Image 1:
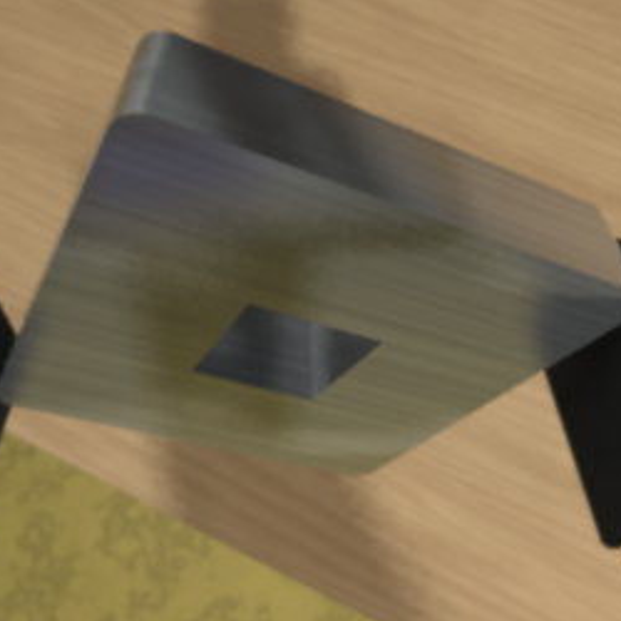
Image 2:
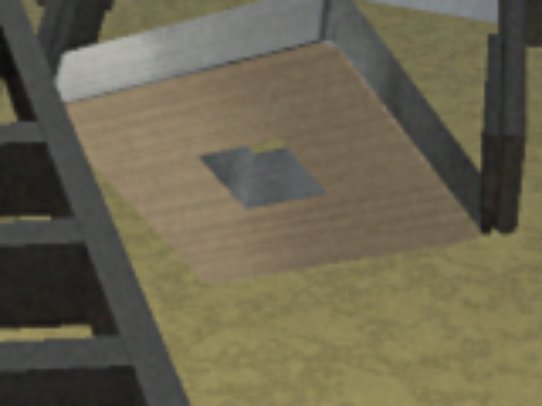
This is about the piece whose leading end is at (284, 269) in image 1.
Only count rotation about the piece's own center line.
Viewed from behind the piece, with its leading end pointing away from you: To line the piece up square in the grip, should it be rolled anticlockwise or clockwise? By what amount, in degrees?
Anticlockwise, 27°

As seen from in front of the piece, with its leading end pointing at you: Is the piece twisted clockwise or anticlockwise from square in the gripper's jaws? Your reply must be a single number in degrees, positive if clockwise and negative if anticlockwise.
-27

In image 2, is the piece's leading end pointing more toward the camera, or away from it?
Toward

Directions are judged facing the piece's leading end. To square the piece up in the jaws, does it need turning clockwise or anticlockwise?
Clockwise
